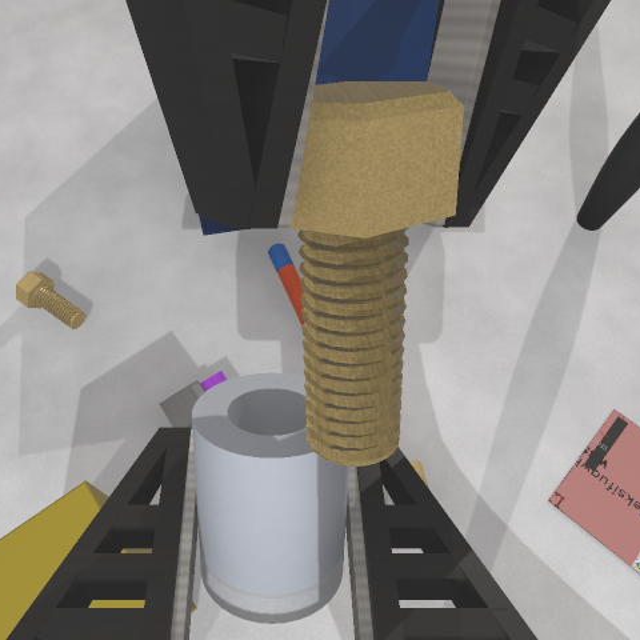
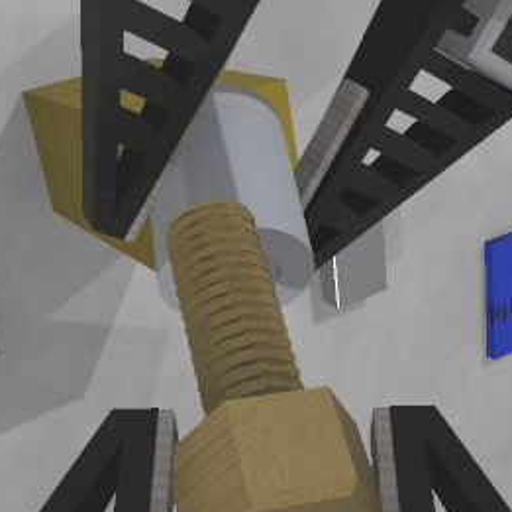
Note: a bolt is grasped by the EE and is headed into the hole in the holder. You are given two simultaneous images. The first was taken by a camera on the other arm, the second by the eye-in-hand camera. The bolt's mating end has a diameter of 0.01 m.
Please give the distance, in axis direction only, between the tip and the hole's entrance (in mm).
0.5
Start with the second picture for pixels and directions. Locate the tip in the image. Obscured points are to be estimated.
(209, 227)
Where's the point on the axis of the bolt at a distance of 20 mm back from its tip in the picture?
(251, 387)
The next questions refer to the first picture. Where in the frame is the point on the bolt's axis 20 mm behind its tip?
(353, 261)
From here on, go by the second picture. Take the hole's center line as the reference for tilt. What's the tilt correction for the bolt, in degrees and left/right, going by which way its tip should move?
4.5° right
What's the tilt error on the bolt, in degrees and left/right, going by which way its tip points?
4.5° left
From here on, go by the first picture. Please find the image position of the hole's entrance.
(272, 410)
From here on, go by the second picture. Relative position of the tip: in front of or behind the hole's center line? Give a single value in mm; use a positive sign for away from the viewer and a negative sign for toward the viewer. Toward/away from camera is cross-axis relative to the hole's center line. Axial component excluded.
-10.5
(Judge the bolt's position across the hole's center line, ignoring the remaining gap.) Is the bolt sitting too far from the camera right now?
No
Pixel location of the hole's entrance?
(237, 277)
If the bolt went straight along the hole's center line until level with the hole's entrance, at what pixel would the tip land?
(208, 224)
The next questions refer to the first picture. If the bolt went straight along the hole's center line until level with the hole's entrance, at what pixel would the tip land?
(352, 442)
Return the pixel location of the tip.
(353, 438)
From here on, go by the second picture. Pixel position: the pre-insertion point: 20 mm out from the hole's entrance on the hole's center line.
(263, 432)
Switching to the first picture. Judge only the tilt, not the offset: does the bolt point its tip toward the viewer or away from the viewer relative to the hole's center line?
Away
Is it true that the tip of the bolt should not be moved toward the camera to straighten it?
No
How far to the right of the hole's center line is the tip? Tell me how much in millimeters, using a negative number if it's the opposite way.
9.0
